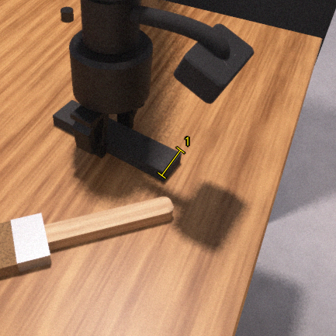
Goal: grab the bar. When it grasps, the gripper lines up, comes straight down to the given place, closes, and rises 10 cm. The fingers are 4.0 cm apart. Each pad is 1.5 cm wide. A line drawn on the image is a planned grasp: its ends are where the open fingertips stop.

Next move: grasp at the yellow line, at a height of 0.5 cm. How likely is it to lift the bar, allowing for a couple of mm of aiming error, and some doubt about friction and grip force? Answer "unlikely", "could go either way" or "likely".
unlikely
